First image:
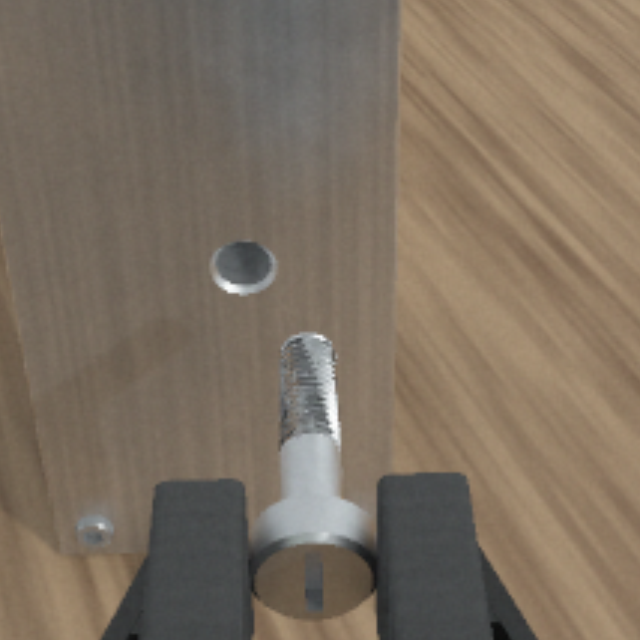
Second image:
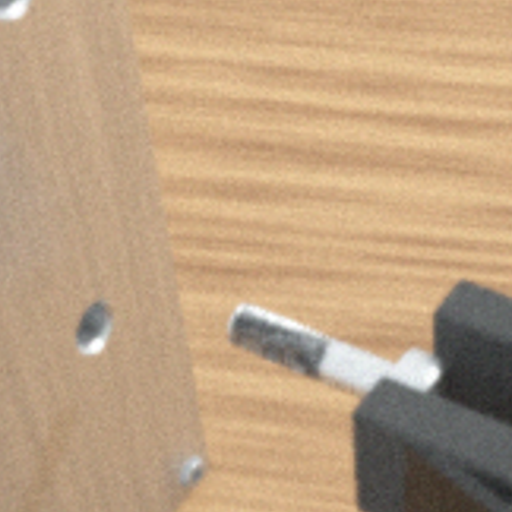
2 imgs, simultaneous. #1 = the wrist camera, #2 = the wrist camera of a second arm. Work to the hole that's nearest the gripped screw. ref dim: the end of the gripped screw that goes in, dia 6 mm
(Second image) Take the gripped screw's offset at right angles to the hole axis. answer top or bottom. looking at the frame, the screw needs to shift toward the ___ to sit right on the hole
bottom

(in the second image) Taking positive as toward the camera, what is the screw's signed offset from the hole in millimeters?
-1 mm
